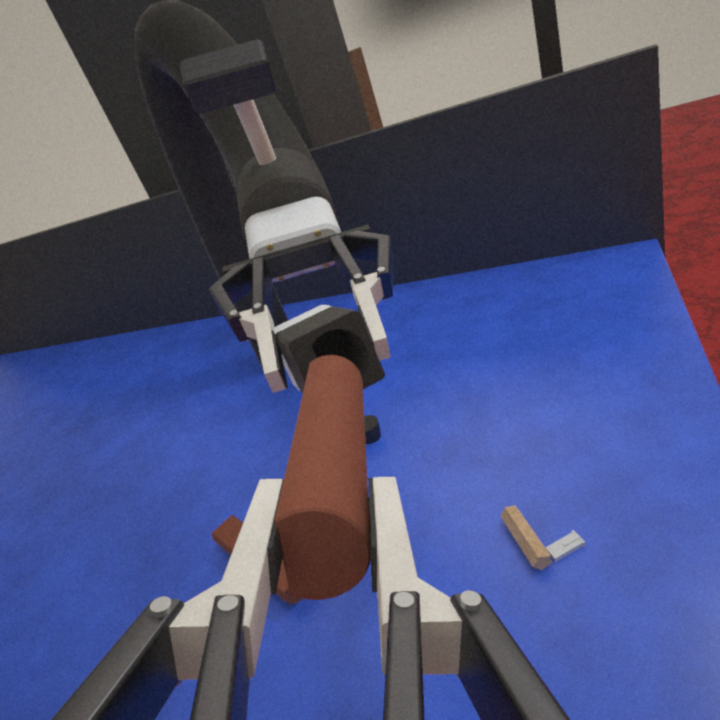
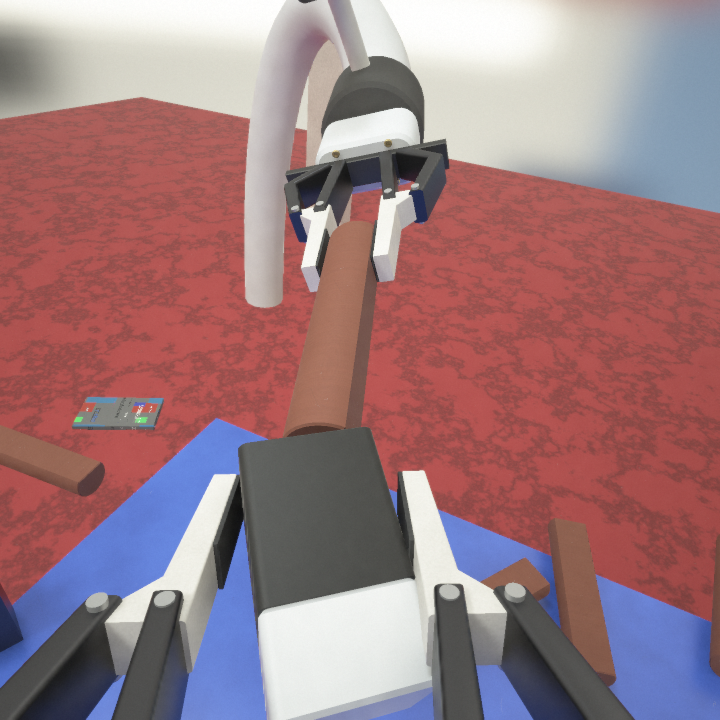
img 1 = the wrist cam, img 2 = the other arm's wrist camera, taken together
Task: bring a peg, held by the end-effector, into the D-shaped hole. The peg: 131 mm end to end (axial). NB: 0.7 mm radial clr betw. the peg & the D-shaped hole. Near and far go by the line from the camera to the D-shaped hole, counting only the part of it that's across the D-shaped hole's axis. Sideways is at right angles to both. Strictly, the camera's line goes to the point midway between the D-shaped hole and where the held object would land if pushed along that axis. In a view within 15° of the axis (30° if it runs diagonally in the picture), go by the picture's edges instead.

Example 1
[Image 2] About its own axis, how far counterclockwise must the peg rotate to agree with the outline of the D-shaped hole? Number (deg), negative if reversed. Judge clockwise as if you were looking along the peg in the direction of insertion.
+15
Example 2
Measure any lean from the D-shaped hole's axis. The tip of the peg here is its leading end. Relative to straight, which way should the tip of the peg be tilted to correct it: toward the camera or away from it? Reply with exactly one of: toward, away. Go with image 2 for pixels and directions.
away
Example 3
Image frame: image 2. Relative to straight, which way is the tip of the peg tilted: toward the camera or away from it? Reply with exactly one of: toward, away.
toward
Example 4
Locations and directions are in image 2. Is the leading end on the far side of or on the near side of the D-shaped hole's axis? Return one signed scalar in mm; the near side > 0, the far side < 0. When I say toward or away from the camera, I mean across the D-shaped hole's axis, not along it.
-9.1
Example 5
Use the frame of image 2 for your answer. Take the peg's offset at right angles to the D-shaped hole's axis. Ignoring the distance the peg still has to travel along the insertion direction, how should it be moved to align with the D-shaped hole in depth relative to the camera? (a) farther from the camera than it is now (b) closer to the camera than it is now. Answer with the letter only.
b
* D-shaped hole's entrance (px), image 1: [338, 360]
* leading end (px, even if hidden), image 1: [331, 384]
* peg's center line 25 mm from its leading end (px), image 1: [329, 404]
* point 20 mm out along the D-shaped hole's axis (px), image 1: [349, 366]
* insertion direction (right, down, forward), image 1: [-0.30, -0.14, 0.94]
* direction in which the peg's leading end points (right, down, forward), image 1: [-0.01, -0.33, 0.94]
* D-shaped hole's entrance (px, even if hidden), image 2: [303, 467]
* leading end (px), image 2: [325, 451]
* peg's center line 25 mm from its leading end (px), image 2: [334, 399]
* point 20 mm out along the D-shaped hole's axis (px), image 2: [293, 417]
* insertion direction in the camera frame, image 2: [0.24, 0.76, -0.60]
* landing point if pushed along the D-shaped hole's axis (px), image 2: [330, 473]
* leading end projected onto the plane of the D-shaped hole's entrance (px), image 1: [327, 381]
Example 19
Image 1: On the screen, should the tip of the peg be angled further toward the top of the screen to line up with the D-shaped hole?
No
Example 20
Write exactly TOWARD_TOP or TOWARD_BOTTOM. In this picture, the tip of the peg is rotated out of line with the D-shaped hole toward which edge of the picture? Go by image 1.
TOWARD_TOP
